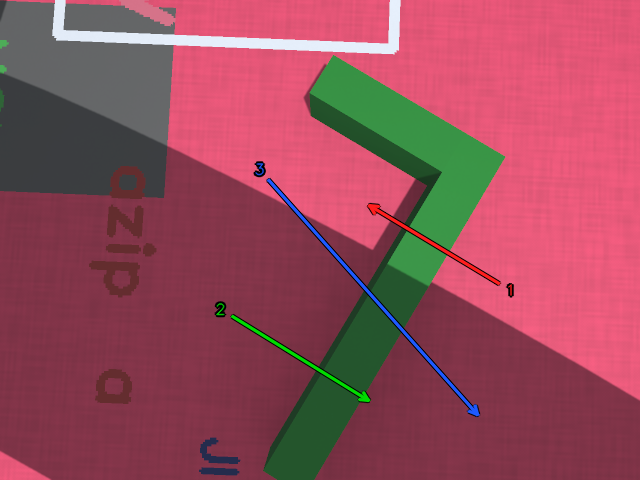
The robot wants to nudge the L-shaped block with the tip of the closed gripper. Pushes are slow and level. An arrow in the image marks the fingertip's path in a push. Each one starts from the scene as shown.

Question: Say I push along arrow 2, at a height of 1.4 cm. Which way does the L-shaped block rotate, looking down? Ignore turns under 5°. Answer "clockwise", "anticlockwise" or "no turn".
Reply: anticlockwise

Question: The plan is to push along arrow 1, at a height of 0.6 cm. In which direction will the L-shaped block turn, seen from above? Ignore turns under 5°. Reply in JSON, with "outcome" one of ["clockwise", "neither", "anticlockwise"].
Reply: {"outcome": "anticlockwise"}
